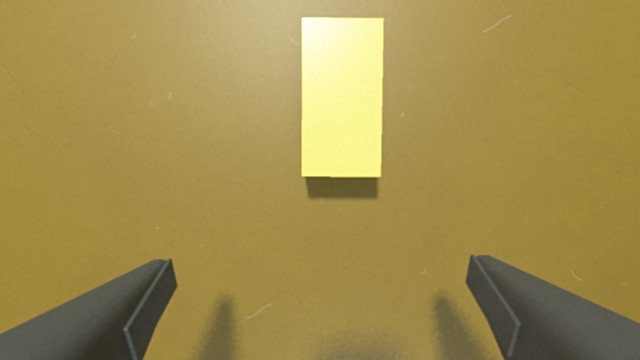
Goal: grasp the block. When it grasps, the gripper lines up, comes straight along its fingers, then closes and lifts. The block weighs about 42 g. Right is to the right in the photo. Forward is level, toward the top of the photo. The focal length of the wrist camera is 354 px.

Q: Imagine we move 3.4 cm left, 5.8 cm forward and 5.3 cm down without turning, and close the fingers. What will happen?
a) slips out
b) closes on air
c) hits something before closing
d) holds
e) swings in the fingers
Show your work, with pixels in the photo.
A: Open fingertips: (145, 108) and (347, 105)
Their height above the table: 0.6 cm
Way in: a finger hits the block at (353, 127).
Answer: c

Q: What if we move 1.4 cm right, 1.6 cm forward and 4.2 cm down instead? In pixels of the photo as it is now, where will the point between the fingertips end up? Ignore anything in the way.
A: (354, 202)

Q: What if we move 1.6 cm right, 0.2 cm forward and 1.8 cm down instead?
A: (364, 249)

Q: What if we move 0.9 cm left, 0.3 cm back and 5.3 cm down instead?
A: (301, 238)

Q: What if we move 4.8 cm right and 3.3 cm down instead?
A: (438, 244)
